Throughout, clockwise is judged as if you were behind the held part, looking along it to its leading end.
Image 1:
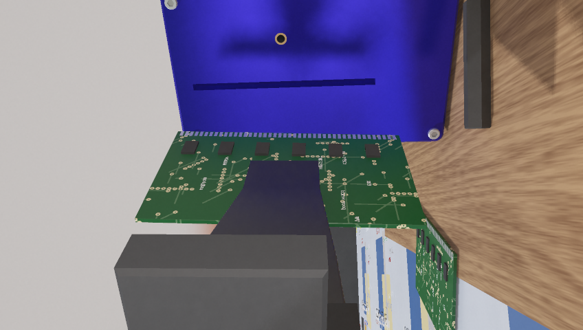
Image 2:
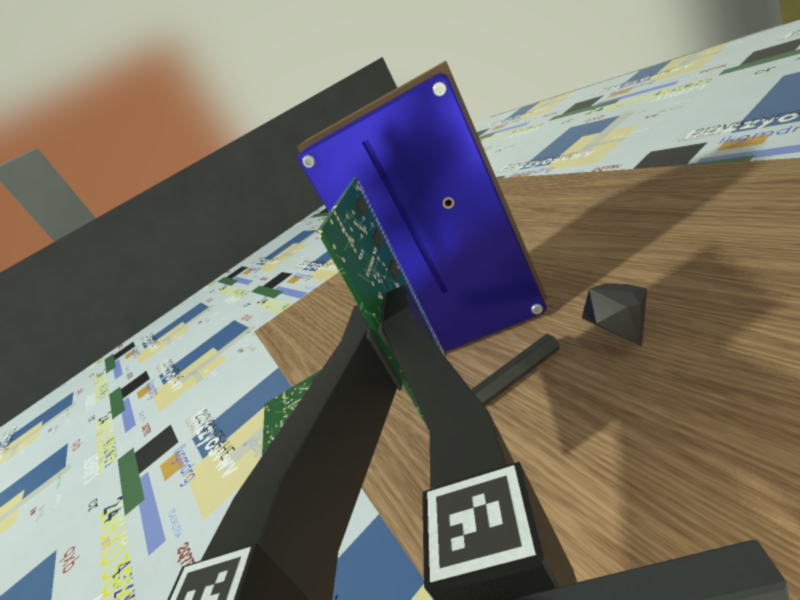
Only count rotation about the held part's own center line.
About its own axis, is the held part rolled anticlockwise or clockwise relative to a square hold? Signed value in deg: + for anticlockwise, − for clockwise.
-1
